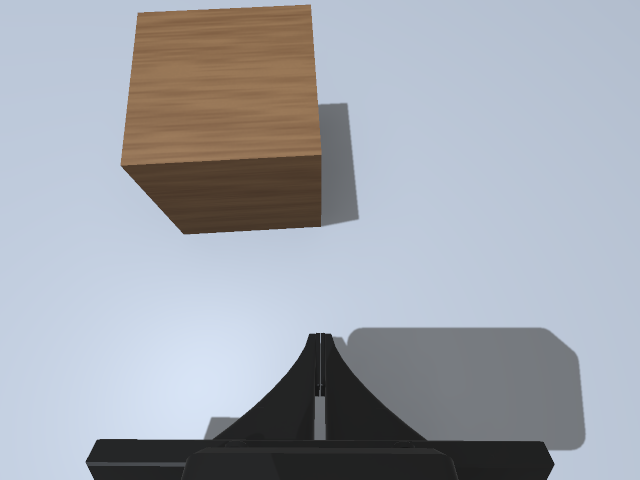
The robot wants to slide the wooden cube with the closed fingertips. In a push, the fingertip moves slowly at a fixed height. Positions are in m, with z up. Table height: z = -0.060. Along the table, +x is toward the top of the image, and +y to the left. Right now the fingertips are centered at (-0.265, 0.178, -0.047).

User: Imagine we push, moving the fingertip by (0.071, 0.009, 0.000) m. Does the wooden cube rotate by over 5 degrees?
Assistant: Yes

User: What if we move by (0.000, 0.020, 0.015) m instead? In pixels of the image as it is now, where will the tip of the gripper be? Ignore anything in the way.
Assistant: (251, 332)

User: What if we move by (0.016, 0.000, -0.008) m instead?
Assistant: (319, 294)

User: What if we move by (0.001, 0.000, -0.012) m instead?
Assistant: (320, 338)
